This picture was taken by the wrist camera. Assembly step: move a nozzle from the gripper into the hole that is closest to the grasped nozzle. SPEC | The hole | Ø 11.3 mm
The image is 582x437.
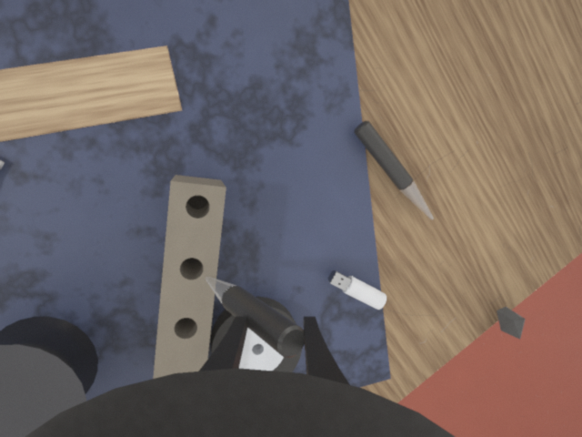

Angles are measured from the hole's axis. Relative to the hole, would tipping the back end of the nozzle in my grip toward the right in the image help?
No

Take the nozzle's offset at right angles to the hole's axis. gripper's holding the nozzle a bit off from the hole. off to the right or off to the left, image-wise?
to the right

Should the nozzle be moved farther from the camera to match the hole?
No
